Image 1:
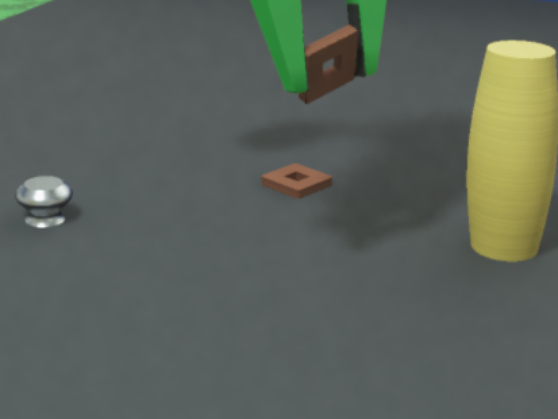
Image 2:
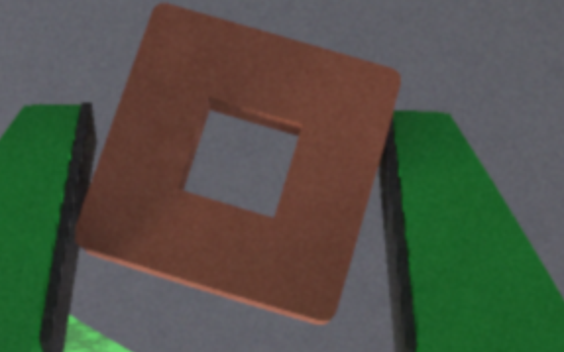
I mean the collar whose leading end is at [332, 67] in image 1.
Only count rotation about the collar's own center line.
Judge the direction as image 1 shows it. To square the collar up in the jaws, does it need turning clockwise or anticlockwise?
Clockwise
